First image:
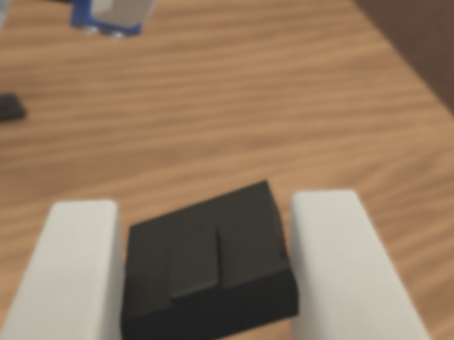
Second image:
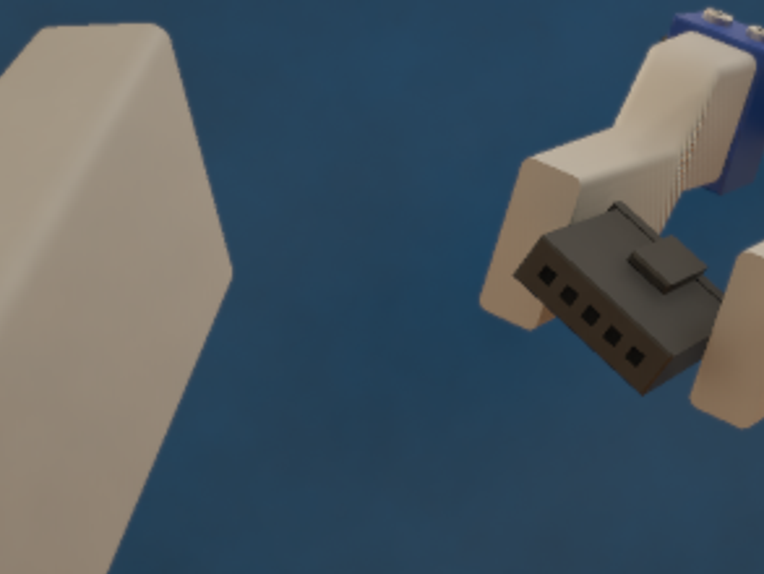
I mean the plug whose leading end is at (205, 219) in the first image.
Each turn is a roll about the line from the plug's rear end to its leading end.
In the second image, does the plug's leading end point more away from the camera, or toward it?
Toward
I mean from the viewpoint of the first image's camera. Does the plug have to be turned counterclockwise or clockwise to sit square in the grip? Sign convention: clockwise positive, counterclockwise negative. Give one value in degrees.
19
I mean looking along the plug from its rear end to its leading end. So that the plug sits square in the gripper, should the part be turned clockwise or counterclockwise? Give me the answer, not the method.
Clockwise
